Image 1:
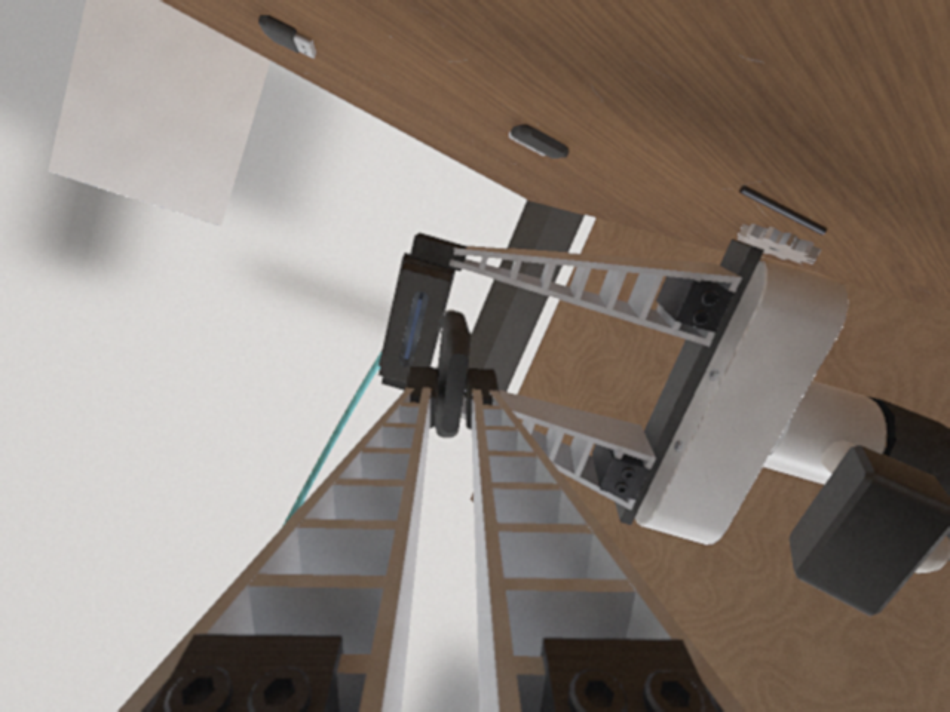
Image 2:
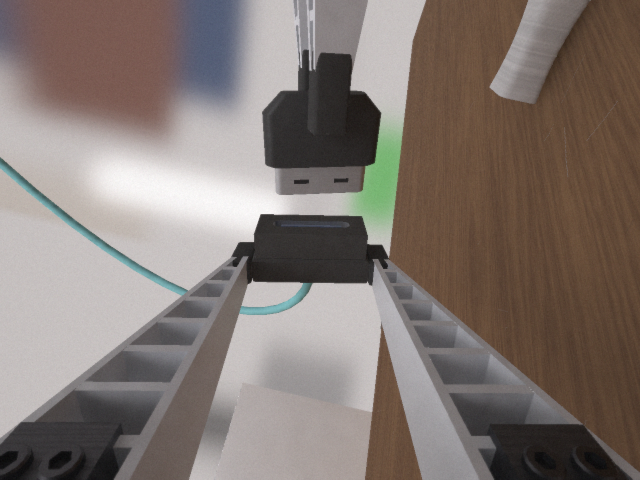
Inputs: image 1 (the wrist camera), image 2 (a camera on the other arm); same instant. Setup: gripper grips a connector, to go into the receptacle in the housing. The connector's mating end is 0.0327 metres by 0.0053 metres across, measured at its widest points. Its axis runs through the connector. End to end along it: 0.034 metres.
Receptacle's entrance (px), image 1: (413, 330)
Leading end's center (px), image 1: (447, 351)
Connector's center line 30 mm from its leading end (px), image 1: (453, 388)
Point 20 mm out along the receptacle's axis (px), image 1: (408, 348)
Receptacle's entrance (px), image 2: (311, 224)
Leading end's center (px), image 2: (319, 190)
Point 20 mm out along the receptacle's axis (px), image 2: (312, 179)
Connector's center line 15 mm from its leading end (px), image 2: (321, 151)
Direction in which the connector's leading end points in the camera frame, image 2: [-0.03, 0.83, 0.56]
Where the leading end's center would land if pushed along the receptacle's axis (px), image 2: (318, 239)
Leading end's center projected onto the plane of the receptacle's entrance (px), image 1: (448, 332)
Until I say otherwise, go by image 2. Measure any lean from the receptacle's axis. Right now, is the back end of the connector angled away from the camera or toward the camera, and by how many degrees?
Toward the camera, 6 degrees
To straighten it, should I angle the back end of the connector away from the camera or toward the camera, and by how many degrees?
Away from the camera, 6 degrees
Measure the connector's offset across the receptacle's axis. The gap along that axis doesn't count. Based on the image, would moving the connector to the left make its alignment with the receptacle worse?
No
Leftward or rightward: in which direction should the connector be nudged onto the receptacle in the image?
Leftward
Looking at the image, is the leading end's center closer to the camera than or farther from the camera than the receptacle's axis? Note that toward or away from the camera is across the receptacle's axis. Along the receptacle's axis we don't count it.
Closer
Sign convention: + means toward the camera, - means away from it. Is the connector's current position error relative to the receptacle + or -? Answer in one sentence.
The error is +.
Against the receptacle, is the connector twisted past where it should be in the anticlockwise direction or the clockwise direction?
anticlockwise
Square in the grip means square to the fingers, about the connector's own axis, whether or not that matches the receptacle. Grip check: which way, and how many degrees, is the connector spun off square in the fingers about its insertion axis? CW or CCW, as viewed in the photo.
CW 5°
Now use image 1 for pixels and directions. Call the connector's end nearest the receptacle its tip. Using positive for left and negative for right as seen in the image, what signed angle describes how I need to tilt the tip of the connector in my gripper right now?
-6°
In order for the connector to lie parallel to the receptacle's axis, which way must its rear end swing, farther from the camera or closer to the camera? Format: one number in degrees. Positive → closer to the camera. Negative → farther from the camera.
0
